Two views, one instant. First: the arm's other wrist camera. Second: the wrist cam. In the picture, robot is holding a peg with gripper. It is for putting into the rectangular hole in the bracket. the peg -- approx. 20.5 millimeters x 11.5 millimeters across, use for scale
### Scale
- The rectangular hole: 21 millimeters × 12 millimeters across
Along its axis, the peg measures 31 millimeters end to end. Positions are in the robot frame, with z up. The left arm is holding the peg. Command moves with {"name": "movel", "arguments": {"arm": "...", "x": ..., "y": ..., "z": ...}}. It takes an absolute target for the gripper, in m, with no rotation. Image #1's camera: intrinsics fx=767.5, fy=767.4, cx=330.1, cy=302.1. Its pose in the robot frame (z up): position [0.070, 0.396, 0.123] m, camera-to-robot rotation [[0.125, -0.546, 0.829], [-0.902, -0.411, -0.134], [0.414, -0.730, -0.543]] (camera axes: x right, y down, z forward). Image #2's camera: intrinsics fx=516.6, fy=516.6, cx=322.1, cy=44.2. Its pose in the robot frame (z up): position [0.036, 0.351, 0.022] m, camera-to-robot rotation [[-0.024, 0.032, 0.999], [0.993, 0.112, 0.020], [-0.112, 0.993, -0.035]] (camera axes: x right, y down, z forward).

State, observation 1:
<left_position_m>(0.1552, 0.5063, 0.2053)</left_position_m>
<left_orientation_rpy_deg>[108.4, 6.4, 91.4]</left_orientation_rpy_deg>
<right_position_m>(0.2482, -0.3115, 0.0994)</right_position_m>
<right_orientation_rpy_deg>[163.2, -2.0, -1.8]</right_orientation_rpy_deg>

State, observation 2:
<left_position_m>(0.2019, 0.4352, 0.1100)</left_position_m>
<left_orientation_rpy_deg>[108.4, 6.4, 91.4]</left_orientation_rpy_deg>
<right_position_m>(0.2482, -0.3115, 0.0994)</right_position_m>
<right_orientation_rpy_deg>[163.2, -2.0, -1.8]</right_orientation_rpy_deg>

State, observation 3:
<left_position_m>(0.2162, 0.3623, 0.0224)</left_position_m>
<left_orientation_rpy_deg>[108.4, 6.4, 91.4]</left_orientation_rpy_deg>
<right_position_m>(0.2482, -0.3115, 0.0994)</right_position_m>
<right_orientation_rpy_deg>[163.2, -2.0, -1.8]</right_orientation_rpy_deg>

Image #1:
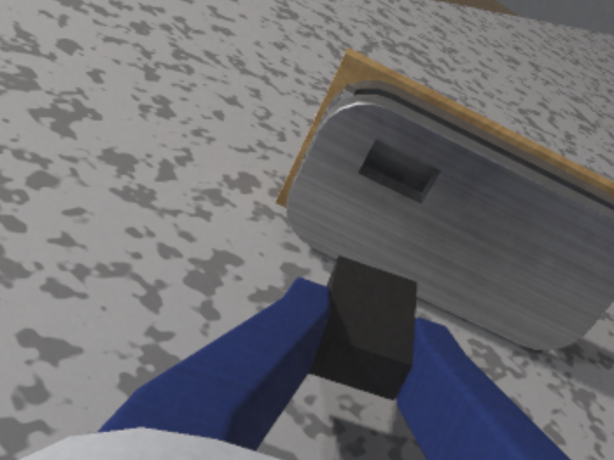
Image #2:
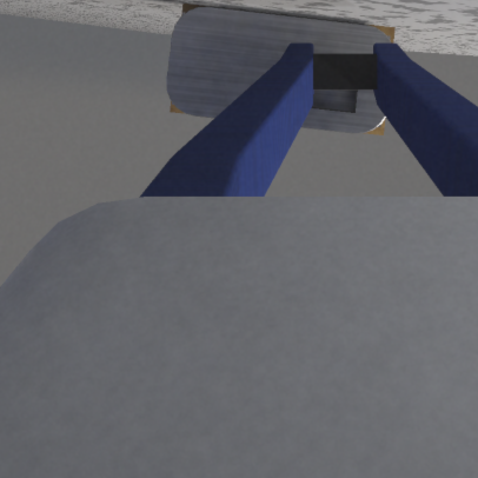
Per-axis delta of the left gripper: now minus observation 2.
(0.0143, -0.0729, -0.0876)
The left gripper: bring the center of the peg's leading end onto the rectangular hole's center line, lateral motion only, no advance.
{"name": "movel", "arguments": {"arm": "left", "x": 0.2162, "y": 0.3630, "z": 0.0343}}
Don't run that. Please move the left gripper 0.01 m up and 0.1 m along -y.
{"name": "movel", "arguments": {"arm": "left", "x": 0.2162, "y": 0.2623, "z": 0.0324}}
